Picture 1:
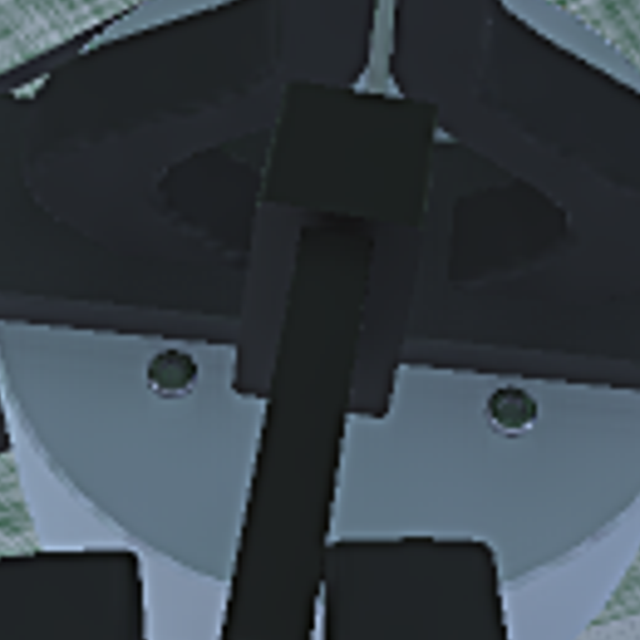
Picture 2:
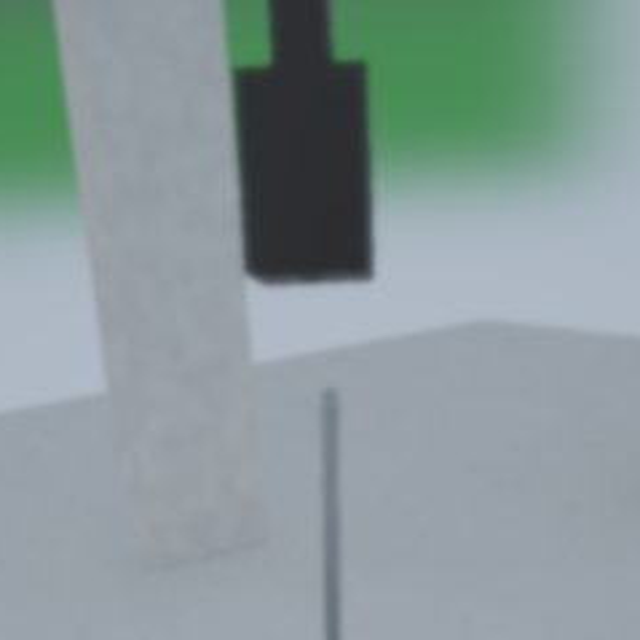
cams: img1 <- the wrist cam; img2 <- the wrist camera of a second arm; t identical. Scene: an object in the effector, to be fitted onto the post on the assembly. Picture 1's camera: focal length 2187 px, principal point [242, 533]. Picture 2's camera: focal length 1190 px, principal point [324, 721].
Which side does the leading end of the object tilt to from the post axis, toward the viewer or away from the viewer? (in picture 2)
toward
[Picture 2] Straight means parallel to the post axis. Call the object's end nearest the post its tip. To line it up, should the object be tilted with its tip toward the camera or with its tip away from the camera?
Tilt it 9.2° with its tip away from the camera.
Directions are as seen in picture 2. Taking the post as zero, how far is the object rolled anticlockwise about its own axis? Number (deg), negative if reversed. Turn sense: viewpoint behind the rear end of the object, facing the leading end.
-2.7
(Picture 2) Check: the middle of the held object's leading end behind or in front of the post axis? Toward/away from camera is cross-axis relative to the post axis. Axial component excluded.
behind
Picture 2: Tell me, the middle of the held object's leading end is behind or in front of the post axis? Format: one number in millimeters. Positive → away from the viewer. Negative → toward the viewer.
4.1
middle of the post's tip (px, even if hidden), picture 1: [369, 151]
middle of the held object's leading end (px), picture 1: [347, 185]
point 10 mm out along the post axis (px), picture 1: [357, 255]
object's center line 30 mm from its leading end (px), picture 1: [292, 494]
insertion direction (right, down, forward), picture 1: [0.11, -0.77, 0.62]
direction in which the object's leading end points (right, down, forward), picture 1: [0.13, -0.66, 0.74]
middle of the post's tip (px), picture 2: [329, 394]
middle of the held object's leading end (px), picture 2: [313, 279]
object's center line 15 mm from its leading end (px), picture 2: [304, 66]
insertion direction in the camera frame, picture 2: [0.01, 0.90, 0.44]
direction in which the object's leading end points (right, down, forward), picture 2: [0.04, 0.96, 0.29]
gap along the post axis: 8.1 mm
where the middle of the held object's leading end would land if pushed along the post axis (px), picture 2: [315, 384]
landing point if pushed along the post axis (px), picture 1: [357, 101]
